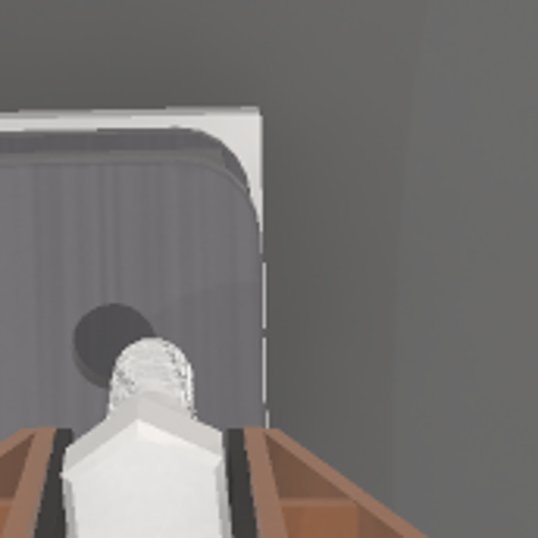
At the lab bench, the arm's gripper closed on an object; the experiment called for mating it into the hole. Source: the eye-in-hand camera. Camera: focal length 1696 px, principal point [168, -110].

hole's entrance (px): [114, 346]
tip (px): [152, 377]
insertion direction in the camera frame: [0.00, 0.00, 1.00]
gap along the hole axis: 13 mm
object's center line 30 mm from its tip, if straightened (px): [148, 485]
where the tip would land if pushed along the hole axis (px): [153, 342]

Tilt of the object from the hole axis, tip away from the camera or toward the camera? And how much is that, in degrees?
0°

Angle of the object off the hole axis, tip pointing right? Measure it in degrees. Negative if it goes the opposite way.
0

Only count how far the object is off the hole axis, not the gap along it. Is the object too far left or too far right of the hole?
right

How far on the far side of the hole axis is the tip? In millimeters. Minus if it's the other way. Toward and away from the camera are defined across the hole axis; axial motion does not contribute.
-1

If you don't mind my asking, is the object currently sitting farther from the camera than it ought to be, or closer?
closer
